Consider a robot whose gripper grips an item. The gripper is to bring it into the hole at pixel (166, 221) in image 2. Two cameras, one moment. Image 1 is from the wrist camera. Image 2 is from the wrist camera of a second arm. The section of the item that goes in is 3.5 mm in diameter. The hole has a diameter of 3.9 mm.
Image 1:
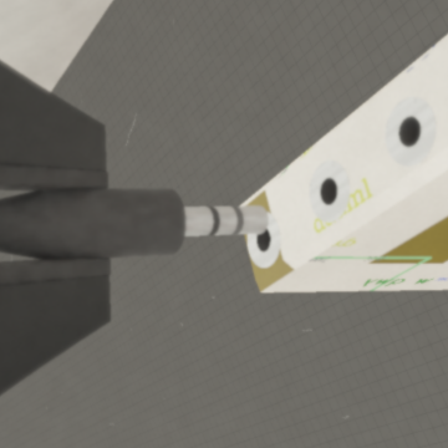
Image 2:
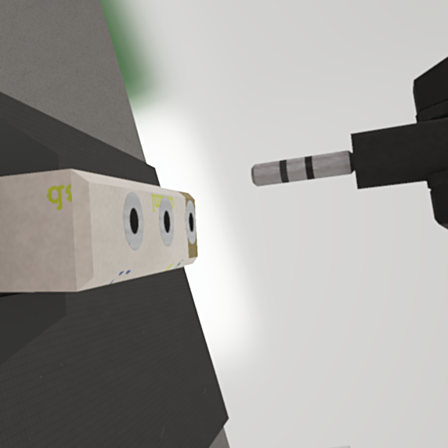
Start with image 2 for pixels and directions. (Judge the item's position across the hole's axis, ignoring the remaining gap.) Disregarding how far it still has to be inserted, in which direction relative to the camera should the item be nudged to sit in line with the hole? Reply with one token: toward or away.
away
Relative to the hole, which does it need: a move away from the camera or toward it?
away
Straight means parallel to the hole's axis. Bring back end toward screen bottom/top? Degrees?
Toward screen bottom, 3°
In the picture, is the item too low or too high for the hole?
It's too high in the picture.
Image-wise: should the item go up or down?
Down
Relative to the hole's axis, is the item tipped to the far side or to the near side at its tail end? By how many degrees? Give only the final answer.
Near side, 1°
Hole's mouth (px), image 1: (329, 191)
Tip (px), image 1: (262, 219)
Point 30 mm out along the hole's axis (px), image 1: (136, 183)
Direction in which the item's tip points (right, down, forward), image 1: [0.90, -0.02, 0.44]
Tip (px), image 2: (252, 175)
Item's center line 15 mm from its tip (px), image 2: (361, 160)
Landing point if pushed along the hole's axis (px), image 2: (158, 184)
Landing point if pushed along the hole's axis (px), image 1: (356, 221)
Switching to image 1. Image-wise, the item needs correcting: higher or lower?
Higher
